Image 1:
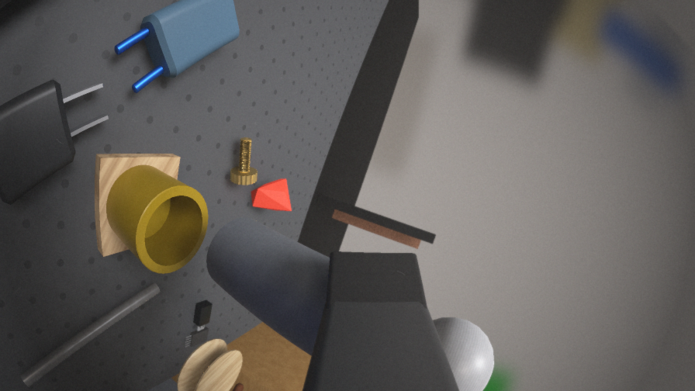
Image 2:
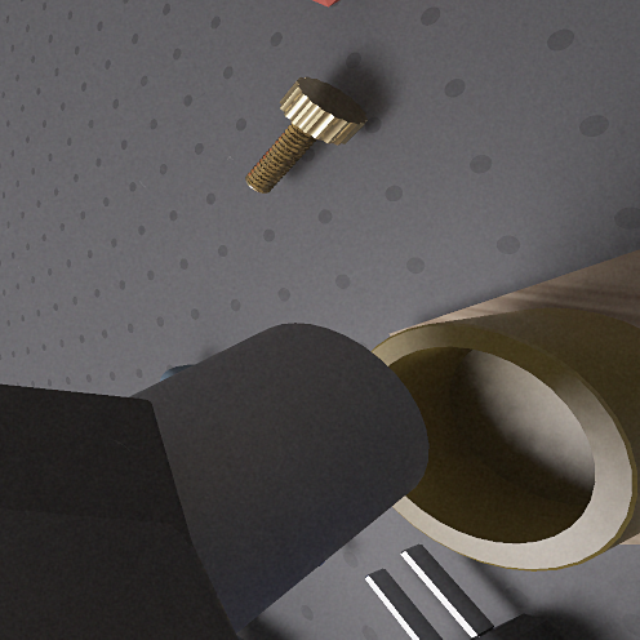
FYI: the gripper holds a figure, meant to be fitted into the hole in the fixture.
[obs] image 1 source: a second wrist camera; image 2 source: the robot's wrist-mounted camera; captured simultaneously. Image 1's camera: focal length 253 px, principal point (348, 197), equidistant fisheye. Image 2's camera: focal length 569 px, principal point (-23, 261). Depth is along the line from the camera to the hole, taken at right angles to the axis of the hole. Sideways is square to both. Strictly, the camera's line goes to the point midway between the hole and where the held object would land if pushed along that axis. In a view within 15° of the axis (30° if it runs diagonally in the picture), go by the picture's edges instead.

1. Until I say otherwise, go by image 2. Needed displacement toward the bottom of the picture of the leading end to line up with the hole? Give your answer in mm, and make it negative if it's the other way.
9.2
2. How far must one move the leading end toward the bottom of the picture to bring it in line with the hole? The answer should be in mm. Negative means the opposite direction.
9.2
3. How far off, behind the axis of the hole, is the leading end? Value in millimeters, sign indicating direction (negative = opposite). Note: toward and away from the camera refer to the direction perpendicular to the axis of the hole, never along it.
0.5
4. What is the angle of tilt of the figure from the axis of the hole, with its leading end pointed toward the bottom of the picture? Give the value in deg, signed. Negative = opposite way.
-13
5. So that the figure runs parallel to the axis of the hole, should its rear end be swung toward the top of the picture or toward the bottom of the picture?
Up
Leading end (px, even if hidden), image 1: (237, 252)
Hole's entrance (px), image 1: (175, 231)
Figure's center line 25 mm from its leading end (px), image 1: (285, 284)
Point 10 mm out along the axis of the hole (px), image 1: (190, 242)
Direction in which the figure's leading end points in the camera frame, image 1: [-0.85, -0.28, 0.45]
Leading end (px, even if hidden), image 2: (322, 410)
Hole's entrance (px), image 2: (463, 441)
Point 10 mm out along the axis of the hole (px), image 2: (427, 452)
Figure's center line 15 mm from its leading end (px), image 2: (257, 451)
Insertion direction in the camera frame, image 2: [0.91, -0.04, 0.40]
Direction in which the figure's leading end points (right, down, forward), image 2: [0.86, -0.27, 0.43]
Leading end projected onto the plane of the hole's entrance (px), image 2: (428, 386)
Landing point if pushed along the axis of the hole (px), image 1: (192, 225)
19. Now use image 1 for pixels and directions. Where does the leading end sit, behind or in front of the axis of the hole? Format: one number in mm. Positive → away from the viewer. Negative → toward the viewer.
6.7
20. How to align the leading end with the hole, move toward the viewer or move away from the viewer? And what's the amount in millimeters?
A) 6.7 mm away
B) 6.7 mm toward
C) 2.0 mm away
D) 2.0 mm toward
B
